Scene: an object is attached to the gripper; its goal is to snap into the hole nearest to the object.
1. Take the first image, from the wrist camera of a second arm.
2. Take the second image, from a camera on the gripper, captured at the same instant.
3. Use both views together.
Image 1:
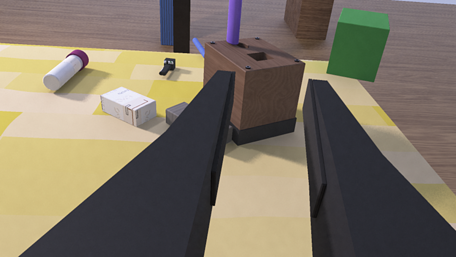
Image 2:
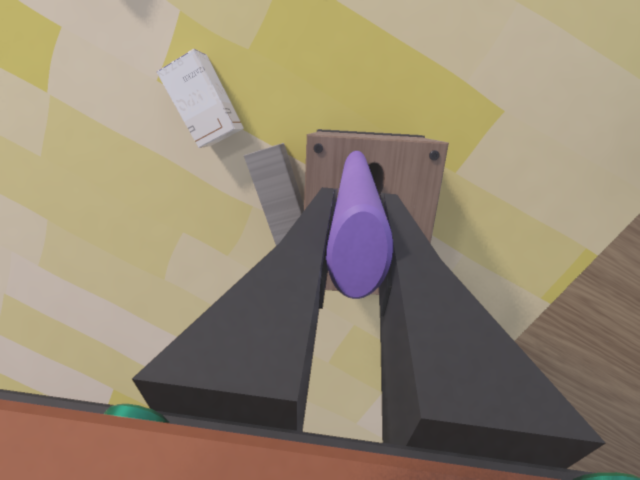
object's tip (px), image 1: [232, 42]
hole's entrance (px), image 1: [242, 45]
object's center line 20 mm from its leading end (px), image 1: [234, 21]
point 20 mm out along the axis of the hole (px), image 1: [244, 23]
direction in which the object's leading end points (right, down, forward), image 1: [-0.07, 0.85, 0.52]
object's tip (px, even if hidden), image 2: [355, 169]
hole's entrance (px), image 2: [372, 181]
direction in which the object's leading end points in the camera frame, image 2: [0.10, -0.34, 0.94]
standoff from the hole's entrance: 1.7 mm
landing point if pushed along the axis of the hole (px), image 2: [355, 168]
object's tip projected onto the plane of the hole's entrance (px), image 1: [232, 44]

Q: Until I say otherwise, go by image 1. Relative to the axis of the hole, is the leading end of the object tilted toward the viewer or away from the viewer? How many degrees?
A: 0°

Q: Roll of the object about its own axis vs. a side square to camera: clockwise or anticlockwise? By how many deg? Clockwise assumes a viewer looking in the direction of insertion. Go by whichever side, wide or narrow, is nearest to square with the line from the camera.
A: Unclear from this view: somewhere between 20° anticlockwise and 48° anticlockwise. I'd look again from closer, or from another side.

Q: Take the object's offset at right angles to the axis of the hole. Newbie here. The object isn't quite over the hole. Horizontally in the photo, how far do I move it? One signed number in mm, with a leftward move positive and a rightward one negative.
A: -9.7 mm

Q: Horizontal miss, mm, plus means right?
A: -9.7 mm

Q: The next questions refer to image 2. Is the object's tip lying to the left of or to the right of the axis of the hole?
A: left

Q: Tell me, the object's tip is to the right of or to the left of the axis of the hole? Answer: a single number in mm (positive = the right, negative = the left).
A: -8.0
